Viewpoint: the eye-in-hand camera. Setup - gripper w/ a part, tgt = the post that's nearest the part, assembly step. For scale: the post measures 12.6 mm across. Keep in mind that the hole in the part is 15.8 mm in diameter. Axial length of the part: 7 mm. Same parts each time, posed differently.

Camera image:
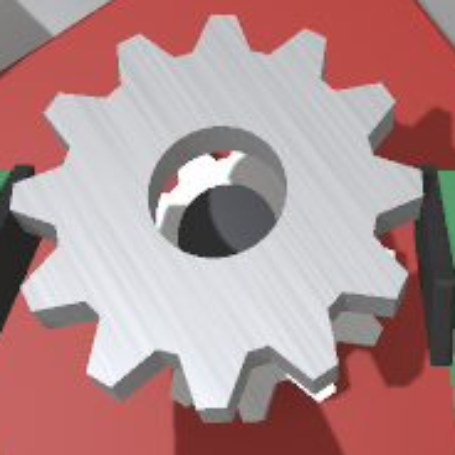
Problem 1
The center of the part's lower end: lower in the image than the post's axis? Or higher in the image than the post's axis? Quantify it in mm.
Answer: 1.6 mm higher

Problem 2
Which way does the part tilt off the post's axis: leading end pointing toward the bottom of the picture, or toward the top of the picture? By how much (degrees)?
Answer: 13 degrees down

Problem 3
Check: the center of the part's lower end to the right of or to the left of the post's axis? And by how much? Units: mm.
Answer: 0.1 mm right

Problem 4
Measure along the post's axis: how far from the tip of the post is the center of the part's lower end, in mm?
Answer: Hard to tell from nearly end-on: probably 0 to 14 mm. A look from the side would settle it.

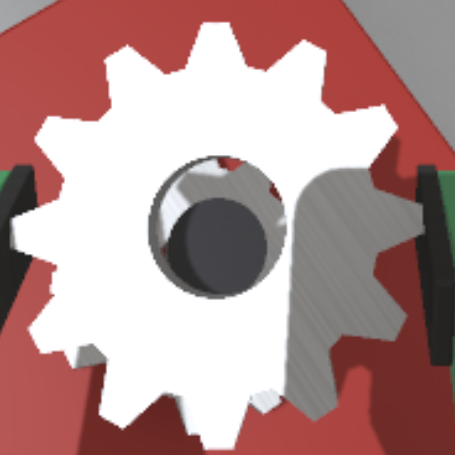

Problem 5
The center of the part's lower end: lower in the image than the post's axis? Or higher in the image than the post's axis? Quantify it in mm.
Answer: 1.6 mm higher

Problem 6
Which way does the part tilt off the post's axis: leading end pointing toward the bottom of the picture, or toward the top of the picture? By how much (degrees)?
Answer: 8 degrees up

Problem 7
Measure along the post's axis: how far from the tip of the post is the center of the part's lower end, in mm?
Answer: Hard to tell from nearly end-on: probably 0 to 14 mm. A look from the side would settle it.

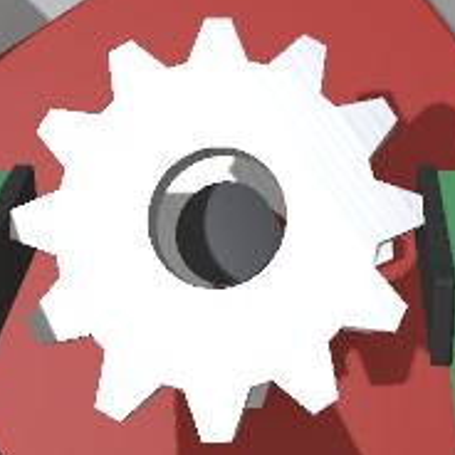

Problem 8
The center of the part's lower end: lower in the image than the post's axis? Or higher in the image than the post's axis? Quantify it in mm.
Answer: 0.5 mm higher

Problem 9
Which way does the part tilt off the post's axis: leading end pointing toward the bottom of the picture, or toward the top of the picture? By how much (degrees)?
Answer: 0 degrees

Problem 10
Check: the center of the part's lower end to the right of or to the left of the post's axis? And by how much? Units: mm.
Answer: 0.3 mm right

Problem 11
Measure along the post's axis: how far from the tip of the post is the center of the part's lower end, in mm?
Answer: Hard to tell from nearly end-on: probably 0 to 12 mm. A look from the side would settle it.

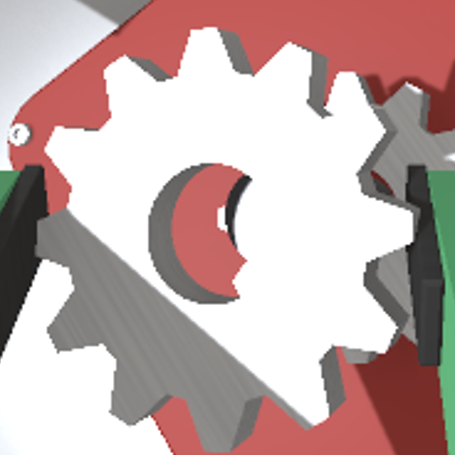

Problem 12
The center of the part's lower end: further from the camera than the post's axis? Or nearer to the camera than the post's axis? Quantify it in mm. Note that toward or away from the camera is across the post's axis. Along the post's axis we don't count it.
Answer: 2.2 mm further

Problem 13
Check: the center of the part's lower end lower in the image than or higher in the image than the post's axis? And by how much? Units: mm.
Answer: 1.5 mm lower

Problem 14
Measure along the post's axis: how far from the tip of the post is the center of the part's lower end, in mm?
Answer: 8.1 mm

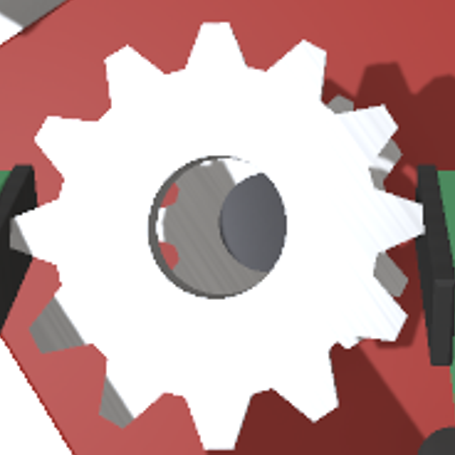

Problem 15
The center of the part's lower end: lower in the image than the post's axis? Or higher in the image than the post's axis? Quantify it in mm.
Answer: 0.4 mm lower

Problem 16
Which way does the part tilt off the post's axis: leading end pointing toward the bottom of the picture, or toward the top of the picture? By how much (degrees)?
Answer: 0 degrees

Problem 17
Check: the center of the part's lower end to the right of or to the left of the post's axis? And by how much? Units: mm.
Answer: 4.6 mm left

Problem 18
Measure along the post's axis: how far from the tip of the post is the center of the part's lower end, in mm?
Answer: Hard to tell from nearly end-on: probably 2 to 17 mm. A look from the side would settle it.

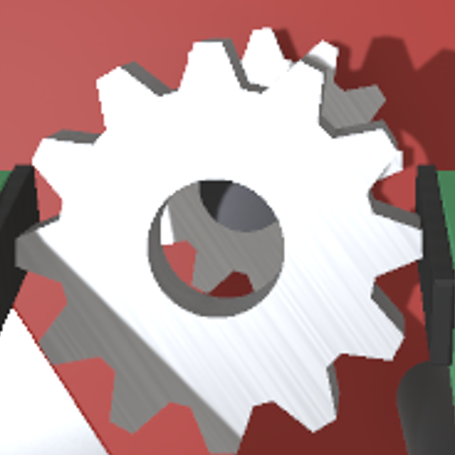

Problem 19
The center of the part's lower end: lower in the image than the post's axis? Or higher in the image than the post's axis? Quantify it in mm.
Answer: 5.1 mm lower

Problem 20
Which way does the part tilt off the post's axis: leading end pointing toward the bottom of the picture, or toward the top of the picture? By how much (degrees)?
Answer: 8 degrees up

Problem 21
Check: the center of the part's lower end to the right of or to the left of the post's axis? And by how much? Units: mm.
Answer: 1.6 mm left

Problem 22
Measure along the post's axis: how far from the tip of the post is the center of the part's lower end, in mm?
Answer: Hard to tell from nearly end-on: probably 2 to 17 mm. A look from the side would settle it.

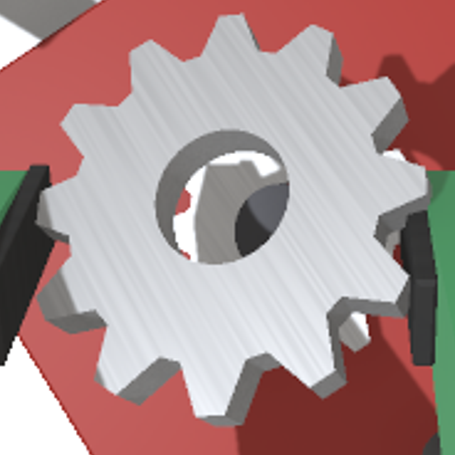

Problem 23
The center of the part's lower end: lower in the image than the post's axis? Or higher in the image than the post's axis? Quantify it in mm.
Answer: 2.1 mm higher

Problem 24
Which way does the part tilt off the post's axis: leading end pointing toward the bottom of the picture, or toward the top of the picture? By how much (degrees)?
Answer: 18 degrees down

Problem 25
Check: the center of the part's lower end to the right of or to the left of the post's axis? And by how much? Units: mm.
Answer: 4.2 mm left

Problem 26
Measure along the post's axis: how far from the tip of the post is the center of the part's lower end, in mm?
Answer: Hard to tell from nearly end-on: probably 9 to 25 mm. A look from the side would settle it.

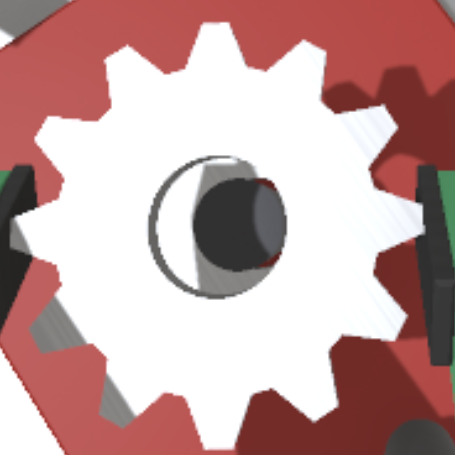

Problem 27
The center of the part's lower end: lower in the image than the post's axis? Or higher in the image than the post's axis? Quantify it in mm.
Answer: 0.0 mm

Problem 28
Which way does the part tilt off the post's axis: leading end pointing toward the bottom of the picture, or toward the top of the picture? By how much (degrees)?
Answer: 0 degrees

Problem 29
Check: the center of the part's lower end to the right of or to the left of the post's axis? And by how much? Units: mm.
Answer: 0.0 mm

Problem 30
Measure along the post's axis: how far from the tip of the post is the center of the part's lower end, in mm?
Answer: Hard to tell from nearly end-on: probably 11 to 27 mm. A look from the side would settle it.
